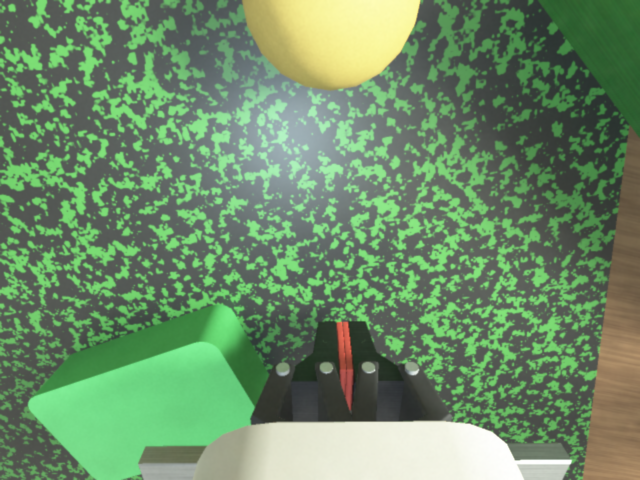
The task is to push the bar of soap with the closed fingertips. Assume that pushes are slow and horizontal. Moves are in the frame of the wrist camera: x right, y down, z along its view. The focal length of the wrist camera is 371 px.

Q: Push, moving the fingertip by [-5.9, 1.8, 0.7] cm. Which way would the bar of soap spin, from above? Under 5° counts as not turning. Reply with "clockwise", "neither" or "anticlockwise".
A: neither

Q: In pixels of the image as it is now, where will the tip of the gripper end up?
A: [210, 375]

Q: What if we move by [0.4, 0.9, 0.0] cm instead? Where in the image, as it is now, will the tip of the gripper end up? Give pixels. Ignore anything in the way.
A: [349, 360]

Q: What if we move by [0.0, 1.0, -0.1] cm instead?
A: [341, 363]

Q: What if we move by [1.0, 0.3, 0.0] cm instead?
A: [364, 346]

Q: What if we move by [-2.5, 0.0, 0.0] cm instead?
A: [282, 340]

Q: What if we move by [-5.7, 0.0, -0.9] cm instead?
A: [202, 346]
